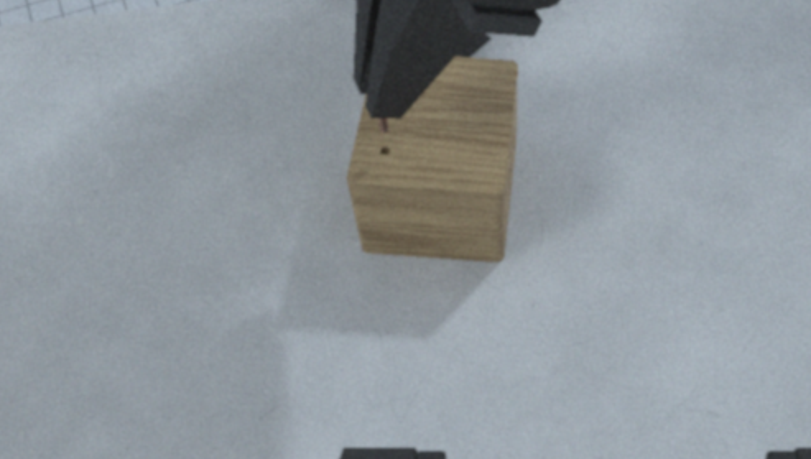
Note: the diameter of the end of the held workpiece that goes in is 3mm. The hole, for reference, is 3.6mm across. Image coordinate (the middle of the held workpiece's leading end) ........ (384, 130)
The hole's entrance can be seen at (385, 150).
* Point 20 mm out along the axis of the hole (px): (378, 110)
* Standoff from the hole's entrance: 11 mm
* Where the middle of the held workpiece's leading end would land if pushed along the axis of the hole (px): (387, 152)

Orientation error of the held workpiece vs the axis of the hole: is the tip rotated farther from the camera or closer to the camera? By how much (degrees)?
Hard to tell from this view: somewhere between 34° closer and 3° farther. A closer look or another angle would help.

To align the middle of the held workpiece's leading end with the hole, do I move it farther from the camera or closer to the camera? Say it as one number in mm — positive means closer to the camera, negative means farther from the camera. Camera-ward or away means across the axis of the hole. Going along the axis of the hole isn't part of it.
-1

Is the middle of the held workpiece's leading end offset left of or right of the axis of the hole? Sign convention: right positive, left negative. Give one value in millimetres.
+1

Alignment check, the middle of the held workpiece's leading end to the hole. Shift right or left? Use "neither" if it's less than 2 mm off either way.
neither
